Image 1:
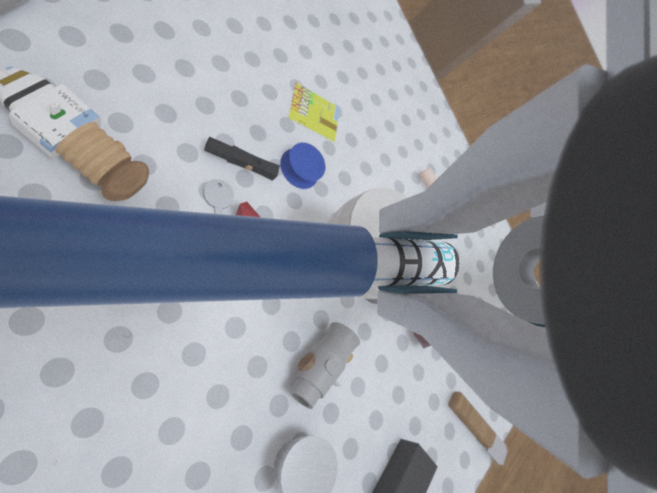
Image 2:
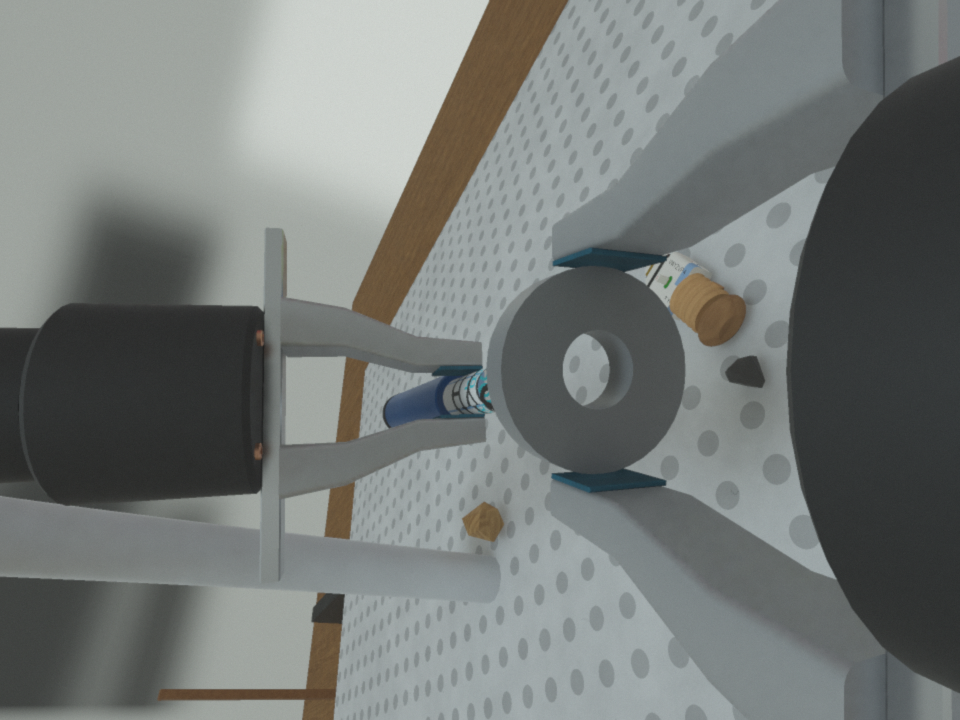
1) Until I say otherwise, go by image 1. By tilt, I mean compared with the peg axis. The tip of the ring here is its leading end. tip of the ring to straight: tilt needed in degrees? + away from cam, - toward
-4°

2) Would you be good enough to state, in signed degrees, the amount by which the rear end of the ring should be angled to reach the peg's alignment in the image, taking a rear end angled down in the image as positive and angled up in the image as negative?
-8°

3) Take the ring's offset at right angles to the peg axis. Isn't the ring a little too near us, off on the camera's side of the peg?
Yes

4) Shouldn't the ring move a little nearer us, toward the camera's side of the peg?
No

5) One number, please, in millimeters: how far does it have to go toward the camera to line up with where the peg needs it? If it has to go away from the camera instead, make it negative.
-3.3 mm

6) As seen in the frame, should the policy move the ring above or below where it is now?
Above

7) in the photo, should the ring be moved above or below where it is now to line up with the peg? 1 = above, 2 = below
1
